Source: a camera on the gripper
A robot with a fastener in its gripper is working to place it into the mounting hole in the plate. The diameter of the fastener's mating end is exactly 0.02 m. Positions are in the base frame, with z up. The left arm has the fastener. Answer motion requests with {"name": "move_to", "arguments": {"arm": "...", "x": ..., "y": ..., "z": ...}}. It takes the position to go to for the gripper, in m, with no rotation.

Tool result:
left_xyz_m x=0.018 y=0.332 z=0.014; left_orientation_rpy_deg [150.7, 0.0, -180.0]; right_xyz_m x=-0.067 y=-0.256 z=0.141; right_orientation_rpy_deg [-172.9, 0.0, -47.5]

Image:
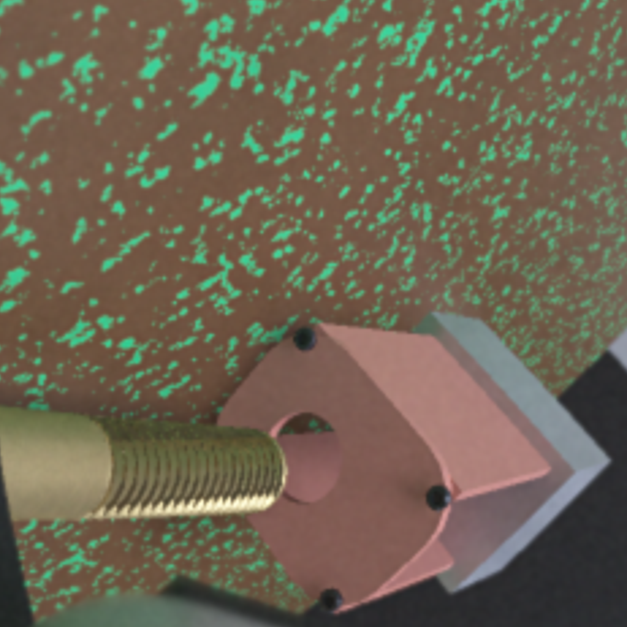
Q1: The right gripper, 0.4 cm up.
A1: {"name": "move_to", "arguments": {"arm": "right", "x": -0.067, "y": -0.256, "z": 0.145}}
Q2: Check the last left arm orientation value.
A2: [150.7, 0.0, -180.0]
